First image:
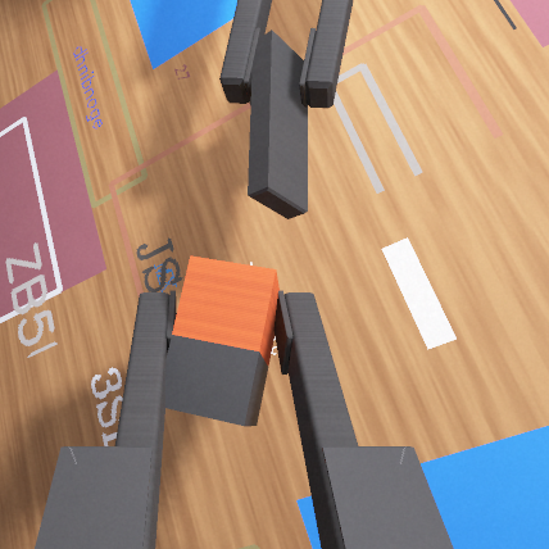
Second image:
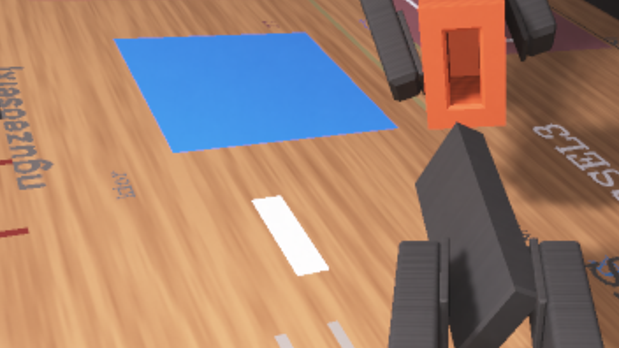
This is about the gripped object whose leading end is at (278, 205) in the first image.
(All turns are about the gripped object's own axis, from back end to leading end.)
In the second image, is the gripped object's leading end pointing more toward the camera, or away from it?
Away
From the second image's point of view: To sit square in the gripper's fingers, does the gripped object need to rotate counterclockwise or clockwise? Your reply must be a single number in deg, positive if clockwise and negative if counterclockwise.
-32
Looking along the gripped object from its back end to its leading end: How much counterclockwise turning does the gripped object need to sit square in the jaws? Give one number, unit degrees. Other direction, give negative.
+32
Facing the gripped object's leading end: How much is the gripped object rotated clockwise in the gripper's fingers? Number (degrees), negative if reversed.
-32
